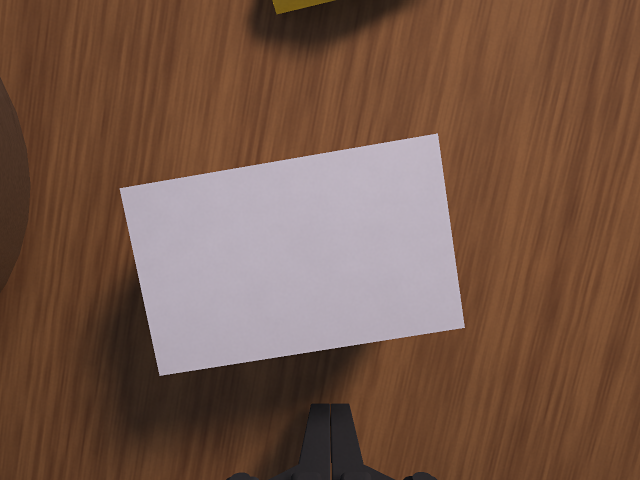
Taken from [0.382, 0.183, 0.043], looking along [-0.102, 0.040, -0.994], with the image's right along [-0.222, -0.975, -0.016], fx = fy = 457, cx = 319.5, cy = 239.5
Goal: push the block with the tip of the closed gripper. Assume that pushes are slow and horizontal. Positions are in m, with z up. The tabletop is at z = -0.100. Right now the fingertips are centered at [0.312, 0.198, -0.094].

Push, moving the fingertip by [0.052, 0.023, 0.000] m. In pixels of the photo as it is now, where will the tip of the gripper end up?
[219, 274]

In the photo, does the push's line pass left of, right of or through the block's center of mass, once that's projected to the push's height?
Left of it

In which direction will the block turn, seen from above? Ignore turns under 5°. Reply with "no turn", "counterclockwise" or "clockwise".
clockwise
